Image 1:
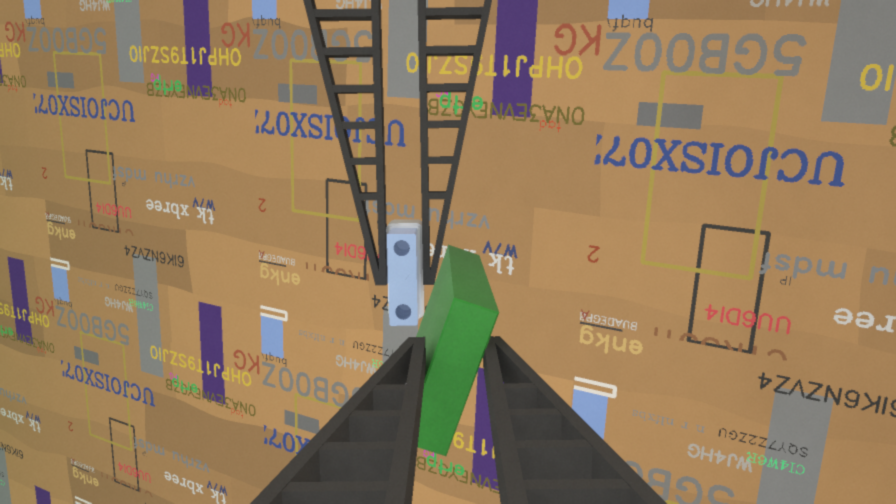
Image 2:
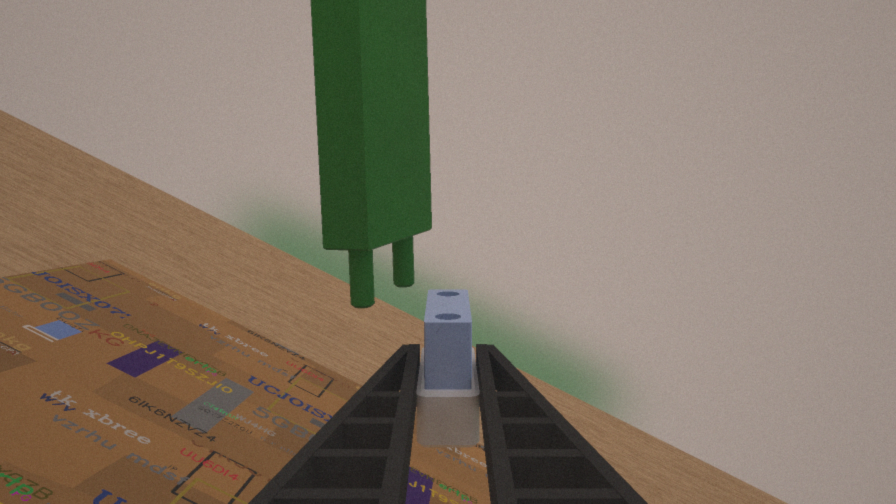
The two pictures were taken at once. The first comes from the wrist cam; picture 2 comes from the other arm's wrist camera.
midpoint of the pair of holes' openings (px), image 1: x=402, y=280
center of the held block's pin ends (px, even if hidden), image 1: x=445, y=291
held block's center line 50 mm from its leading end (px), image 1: x=447, y=339
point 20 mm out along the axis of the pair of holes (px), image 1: x=397, y=295
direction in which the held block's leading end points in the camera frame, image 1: [-0.02, -0.17, 0.99]
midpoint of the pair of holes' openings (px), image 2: x=448, y=304
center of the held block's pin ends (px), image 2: x=384, y=295
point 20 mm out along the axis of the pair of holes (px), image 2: x=448, y=206
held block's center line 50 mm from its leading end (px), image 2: x=375, y=48
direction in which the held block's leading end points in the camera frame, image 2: [0.02, 0.99, 0.15]
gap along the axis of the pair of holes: 1.1 mm
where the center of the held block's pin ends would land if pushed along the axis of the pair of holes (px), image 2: x=384, y=300
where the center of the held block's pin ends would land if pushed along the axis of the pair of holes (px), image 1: x=445, y=290

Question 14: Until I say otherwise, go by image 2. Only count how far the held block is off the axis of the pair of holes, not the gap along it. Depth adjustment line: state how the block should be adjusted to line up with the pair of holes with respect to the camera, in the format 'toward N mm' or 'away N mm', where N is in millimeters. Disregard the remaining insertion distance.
toward 4.1 mm

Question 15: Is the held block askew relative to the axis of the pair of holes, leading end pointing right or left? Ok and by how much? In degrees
right, 1°

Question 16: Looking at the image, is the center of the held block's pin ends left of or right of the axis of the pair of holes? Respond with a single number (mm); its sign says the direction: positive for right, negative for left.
-13.0

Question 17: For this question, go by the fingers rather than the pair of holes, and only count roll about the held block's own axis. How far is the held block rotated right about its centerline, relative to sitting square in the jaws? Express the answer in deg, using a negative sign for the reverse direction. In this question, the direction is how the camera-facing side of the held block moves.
-20

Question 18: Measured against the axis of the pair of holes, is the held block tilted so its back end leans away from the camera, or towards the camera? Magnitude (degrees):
0°

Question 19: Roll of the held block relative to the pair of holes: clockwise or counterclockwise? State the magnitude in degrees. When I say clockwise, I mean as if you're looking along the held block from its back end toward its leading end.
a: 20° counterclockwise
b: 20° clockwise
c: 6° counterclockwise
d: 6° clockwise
b

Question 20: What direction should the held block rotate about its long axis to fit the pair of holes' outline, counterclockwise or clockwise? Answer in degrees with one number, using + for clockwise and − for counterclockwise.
-20

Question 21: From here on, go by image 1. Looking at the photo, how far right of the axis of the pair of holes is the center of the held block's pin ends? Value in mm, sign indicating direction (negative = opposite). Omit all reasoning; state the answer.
13.3

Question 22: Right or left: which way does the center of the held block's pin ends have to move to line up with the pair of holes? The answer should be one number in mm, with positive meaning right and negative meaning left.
-13.3
